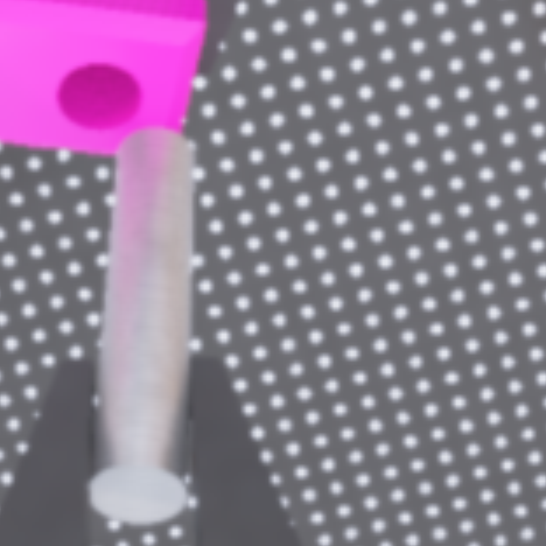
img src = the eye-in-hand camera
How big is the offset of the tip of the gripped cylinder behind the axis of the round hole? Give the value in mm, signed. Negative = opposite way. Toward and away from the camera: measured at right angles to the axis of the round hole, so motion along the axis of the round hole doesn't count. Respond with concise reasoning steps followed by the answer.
Tip at (155, 156), round hole at (99, 97)
Gap along the axis ≈ 0.8 mm
Pushed straight in, it lands at (155, 153)
Its miss has a component of 56.0 px away from the viewer
Scale that way ≈ 5.59 px/mm
Offset = 56.0 / 5.59 = 10.0 mm
Answer: 10.0
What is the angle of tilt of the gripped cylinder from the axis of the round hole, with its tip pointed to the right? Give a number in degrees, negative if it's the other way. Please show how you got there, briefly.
Tip at (155, 156)
50 mm back along its center line: (139, 459)
If it were straight, that would be at (163, 452)
The difference has a component of 23.9 px to the left
At about 8.99 px/mm, that's 23.9 / 8.99 = 2.7 mm
Its rear end leans asin(2.7 / 50) = 3° that way, so its tip points to the right
Answer: 3
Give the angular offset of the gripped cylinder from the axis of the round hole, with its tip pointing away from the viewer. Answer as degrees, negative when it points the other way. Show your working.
Tip at (155, 156)
50 mm back along its center line: (139, 459)
If it were straight, that would be at (163, 452)
The difference has a component of 7.6 px away from the viewer
At about 5.68 px/mm, that's 7.6 / 5.68 = 1.3 mm
Its rear end leans asin(1.3 / 50) = 1° that way, so its tip points toward the viewer
Answer: -1
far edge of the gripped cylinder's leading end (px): (155, 184)
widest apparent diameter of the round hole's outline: 87 px
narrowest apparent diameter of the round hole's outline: 68 px
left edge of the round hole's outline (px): (56, 97)
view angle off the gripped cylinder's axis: 42 degrees
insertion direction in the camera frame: [-0.02, -0.59, 0.81]
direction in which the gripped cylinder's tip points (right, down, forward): [0.04, -0.61, 0.79]
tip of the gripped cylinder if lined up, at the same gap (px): (99, 100)
